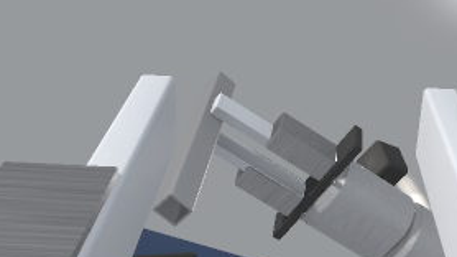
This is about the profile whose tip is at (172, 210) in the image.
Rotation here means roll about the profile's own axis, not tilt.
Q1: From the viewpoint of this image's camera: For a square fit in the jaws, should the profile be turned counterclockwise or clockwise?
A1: counterclockwise
